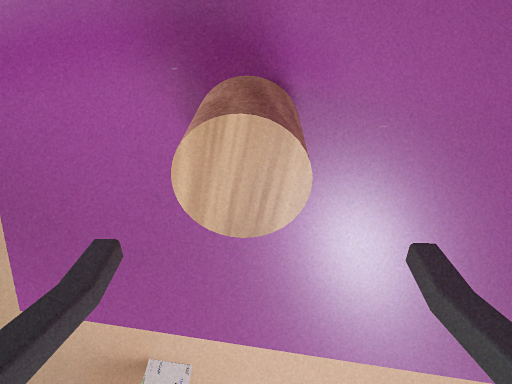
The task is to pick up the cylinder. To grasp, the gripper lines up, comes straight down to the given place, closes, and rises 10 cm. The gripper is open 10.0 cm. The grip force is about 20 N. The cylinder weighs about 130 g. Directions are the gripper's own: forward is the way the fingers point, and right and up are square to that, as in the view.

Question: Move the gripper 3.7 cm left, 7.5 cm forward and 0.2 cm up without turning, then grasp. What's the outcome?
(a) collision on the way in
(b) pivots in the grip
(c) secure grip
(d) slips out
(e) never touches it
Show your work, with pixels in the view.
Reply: Open fingertips: (102, 154) and (289, 155)
Their height above the table: 3.7 cm
Way in: a finger hits the cylinder at (294, 176).
Answer: a

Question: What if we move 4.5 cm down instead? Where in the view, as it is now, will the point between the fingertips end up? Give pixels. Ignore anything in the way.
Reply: (262, 334)

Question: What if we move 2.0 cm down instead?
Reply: (262, 291)

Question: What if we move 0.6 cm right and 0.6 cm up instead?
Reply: (281, 237)
